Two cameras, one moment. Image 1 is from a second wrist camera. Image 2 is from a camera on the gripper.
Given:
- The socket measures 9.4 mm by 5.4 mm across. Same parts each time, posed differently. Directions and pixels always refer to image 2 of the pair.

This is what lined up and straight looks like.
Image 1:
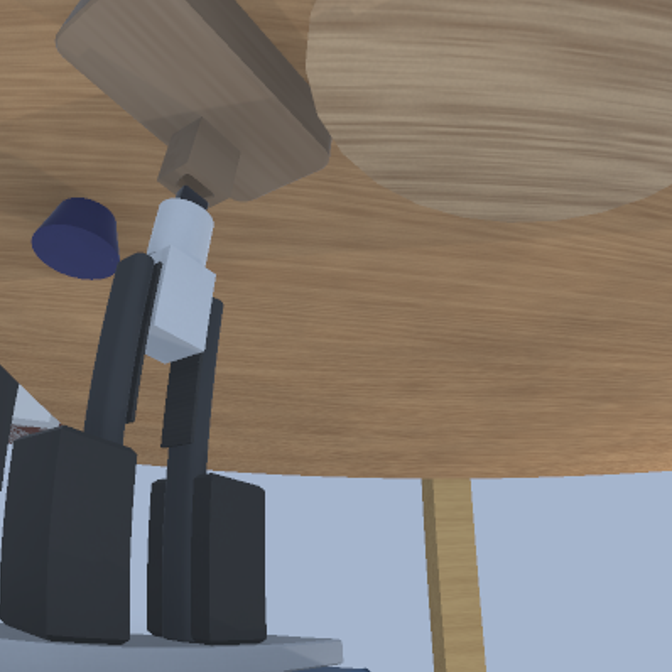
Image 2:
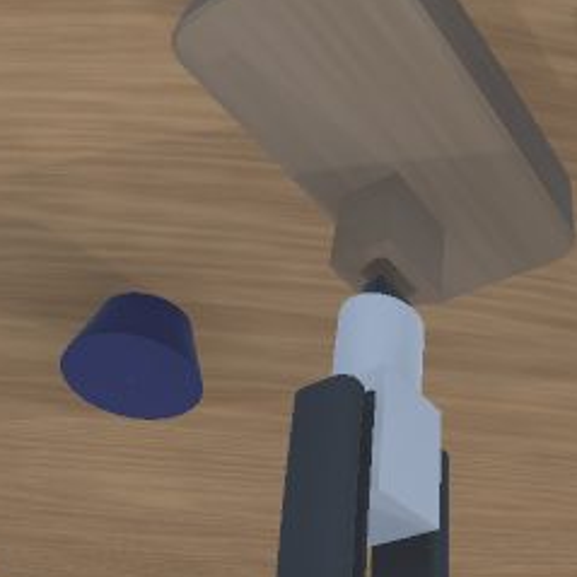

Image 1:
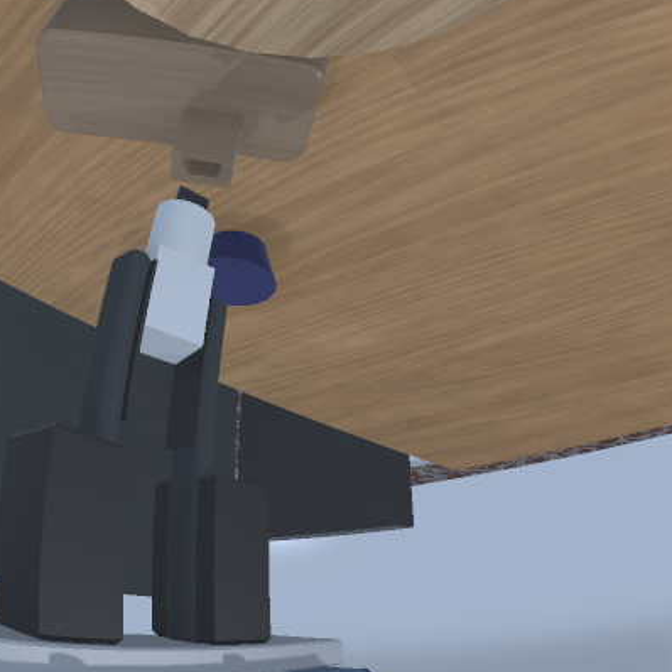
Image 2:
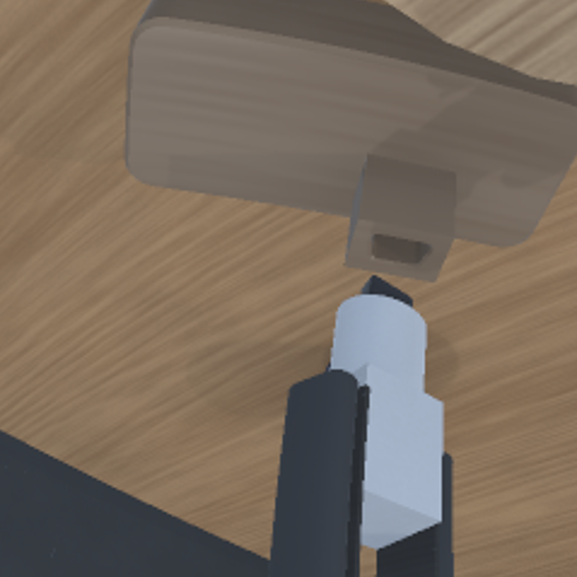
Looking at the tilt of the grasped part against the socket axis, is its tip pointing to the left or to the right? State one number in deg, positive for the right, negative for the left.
0.9
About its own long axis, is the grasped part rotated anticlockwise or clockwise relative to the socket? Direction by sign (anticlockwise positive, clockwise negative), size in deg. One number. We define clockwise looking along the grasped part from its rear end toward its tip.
-28.4
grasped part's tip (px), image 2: [384, 292]
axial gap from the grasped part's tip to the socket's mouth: 6 mm

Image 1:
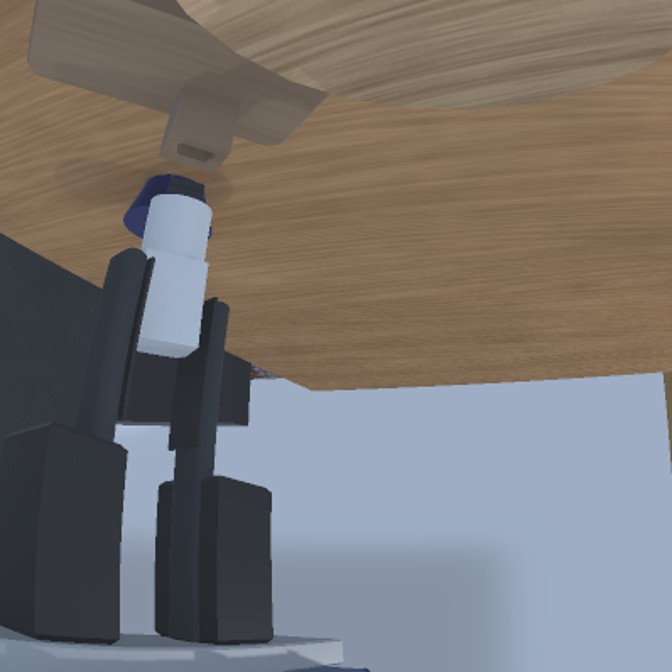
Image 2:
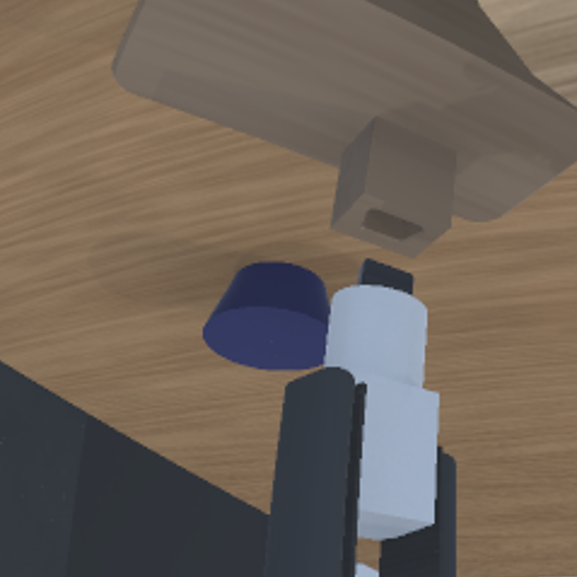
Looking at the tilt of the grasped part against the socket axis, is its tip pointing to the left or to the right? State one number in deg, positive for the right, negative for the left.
0.4
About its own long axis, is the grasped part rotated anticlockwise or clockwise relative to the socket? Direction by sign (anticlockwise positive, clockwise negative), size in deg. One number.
0.0
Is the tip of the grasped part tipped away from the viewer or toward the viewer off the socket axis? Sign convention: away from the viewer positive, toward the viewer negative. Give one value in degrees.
-0.2
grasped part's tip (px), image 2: [383, 272]
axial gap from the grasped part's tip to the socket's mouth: 8 mm

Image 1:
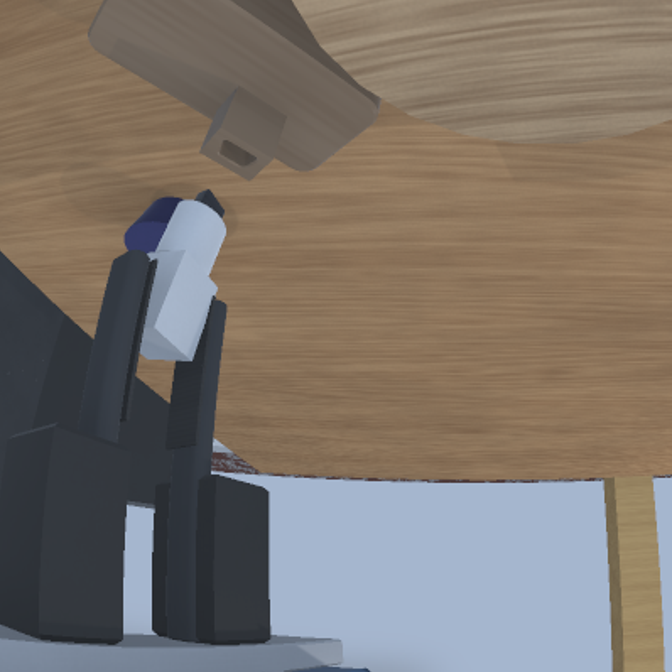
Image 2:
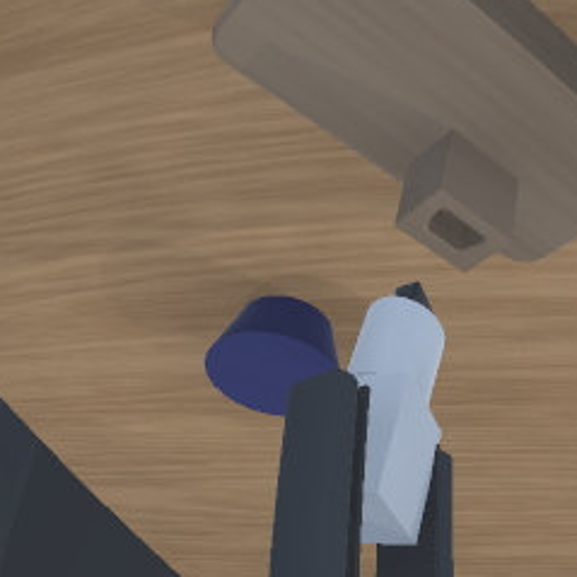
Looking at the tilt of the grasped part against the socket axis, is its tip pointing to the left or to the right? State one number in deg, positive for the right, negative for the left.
5.8
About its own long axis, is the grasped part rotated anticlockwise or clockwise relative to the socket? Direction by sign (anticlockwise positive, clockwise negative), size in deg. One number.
-31.3
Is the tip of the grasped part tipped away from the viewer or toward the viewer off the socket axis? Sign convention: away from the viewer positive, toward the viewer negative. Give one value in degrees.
0.5
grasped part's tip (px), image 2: [415, 300]
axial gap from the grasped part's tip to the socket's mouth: 10 mm

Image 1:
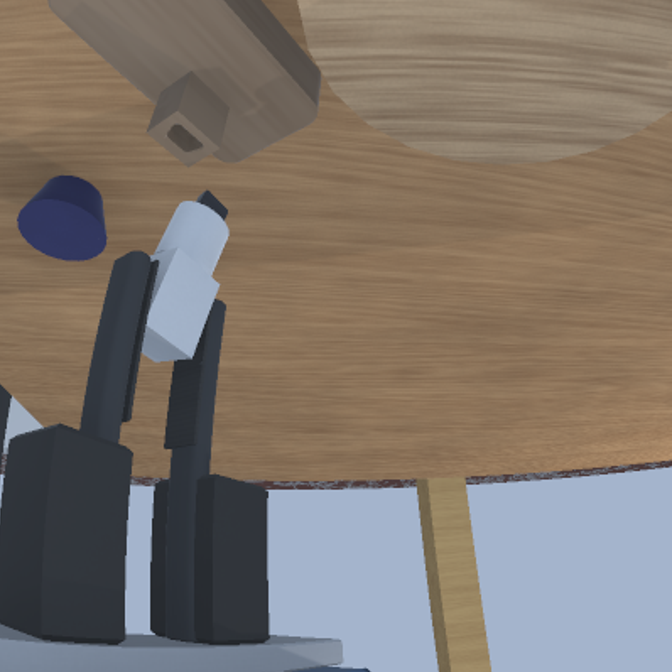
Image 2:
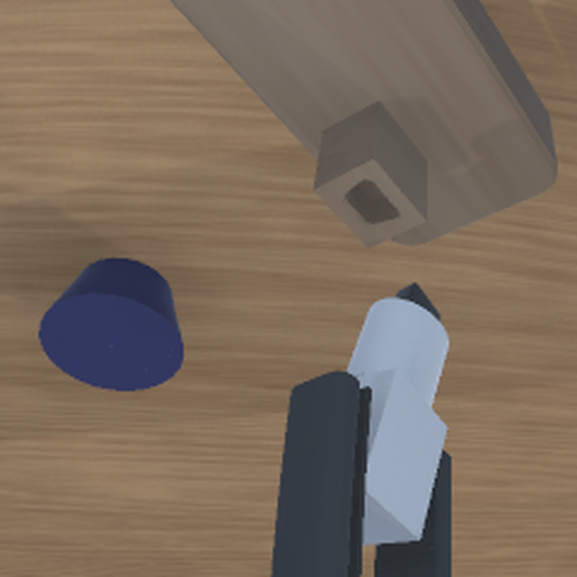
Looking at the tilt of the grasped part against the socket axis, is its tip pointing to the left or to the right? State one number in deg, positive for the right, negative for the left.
14.0
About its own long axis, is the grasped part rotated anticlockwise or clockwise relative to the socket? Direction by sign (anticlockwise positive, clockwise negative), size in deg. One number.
-1.2
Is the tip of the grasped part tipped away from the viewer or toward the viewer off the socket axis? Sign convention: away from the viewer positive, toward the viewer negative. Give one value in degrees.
0.2
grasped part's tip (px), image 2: [418, 302]
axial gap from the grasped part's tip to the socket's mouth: 11 mm
